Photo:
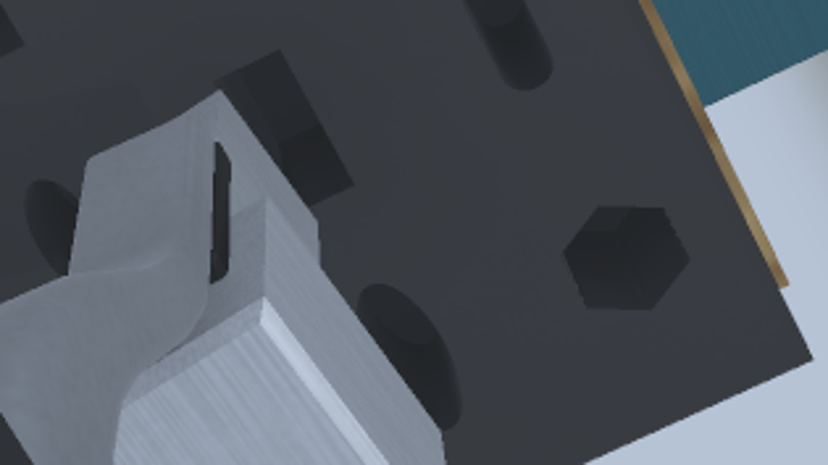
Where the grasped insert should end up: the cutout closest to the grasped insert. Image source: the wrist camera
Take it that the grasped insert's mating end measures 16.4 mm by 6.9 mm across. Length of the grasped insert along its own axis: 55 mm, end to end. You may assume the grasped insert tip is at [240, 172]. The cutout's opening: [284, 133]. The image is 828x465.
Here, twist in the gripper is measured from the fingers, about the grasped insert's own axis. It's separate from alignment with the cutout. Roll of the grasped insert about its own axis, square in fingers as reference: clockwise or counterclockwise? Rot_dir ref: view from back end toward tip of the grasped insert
counterclockwise

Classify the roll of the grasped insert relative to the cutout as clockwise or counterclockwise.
counterclockwise

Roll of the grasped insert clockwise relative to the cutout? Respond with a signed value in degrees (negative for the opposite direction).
-7.9

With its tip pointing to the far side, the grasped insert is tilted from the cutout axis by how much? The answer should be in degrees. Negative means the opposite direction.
+4.6

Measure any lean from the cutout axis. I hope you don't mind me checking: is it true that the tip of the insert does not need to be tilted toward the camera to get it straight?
No

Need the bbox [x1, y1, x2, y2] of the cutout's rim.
[212, 48, 355, 216]

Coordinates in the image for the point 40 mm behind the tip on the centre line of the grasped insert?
[227, 402]

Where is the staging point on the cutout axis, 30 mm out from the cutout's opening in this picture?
[310, 302]

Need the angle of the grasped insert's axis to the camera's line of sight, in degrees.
24.7°

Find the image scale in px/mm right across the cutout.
9.9

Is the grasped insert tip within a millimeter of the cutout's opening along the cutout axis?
no

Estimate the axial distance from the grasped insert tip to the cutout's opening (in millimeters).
7.0 mm

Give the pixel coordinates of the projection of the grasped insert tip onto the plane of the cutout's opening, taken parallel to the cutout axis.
[236, 137]

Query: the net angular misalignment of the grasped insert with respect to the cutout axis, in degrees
5.8°
